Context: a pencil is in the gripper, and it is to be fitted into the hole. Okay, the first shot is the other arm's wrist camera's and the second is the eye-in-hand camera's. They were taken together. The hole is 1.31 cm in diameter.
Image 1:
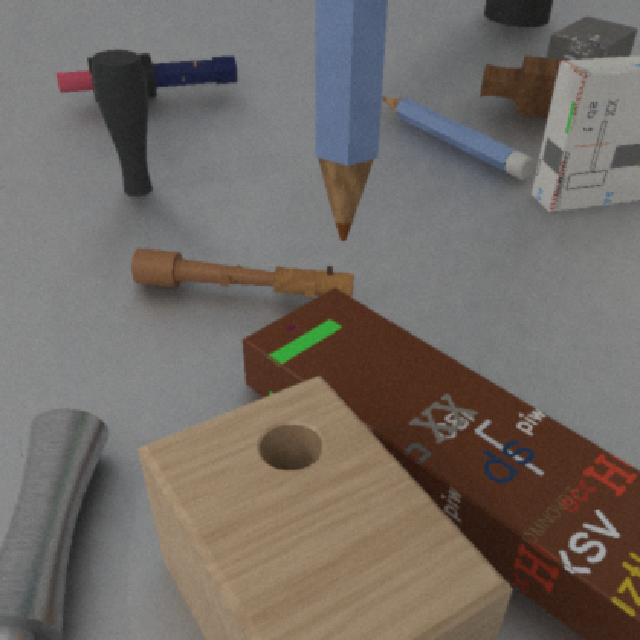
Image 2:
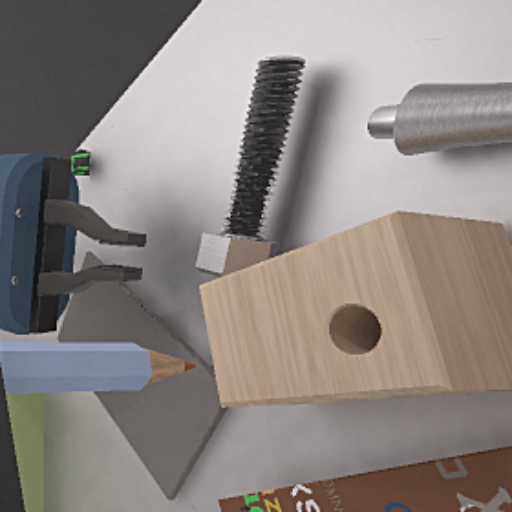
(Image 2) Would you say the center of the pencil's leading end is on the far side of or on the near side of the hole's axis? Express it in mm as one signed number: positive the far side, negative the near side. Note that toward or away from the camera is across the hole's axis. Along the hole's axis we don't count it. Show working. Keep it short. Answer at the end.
Image 2: leading end at (193,365), hole at (352,330)
Image 1: leading end at (343,239), hole at (291,444)
Let g be the gap along the axis, d the offset away from image 2's camera, and s the offset downward in image 2
s ≈ 9.1 mm
In image 2 it looks 29.9 mm out along the axis: 0.57 g + 0.82 d - 0.04 s = 29.9
In image 1 it looks 33.8 mm out along the axis: 0.68 g - 0.7 d + 0.24 s = 33.8
Solving: g = 49.2 mm, d = 2.7 mm
Final answer: 2.7
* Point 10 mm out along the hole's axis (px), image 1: (290,411)
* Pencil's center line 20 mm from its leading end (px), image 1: (346,123)
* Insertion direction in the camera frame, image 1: [-0.06, 0.75, 0.66]
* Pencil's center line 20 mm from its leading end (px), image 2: (121,366)
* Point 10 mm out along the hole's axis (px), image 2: (324,329)
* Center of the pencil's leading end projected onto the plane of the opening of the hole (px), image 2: (344,364)
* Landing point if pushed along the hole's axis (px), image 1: (336,441)
